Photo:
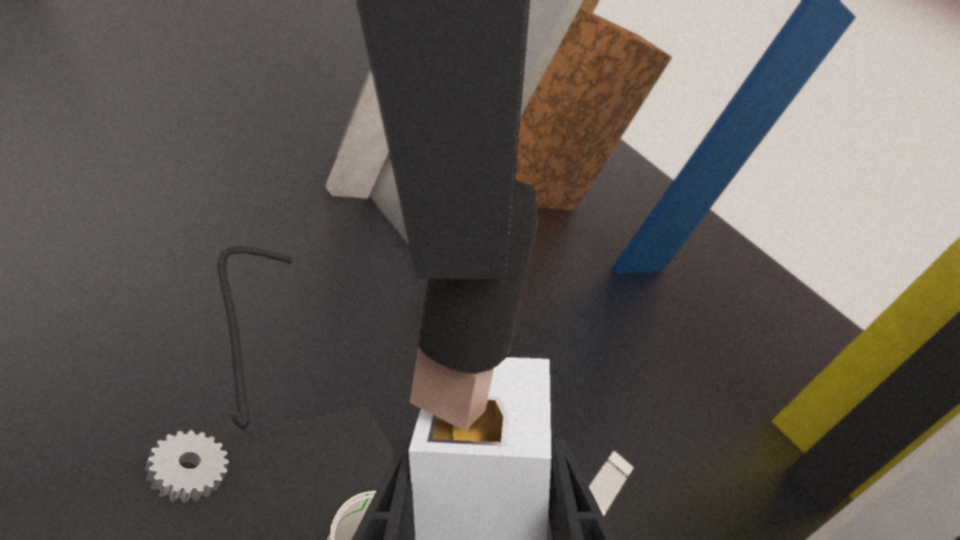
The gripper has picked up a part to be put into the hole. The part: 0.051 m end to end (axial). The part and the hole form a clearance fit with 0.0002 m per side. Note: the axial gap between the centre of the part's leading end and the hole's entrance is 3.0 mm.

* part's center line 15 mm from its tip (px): (464, 345)
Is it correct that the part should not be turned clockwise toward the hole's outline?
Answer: Yes
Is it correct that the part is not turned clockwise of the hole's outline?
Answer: No
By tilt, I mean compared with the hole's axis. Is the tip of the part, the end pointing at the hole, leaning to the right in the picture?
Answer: No
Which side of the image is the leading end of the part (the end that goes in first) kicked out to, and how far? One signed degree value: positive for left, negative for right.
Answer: 10.0°
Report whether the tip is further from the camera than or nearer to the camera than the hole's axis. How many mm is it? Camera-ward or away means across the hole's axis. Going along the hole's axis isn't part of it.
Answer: 2.3 mm further
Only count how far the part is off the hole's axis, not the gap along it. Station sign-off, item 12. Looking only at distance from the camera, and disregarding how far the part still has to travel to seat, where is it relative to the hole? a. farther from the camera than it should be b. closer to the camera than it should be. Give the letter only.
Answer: a
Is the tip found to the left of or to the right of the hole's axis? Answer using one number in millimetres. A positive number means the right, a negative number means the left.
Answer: -3.6
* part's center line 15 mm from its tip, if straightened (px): (452, 344)
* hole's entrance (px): (470, 418)
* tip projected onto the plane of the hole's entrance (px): (454, 412)
